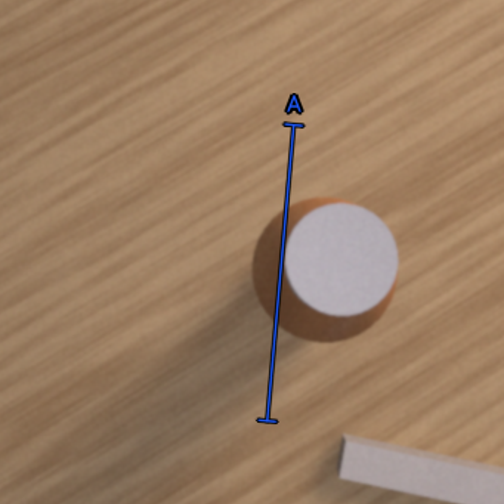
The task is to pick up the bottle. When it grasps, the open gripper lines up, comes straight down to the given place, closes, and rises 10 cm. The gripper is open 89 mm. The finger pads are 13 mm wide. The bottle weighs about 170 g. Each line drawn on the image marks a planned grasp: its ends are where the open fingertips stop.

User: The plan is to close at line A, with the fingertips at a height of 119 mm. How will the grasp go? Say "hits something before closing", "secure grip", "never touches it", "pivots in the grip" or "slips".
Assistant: slips
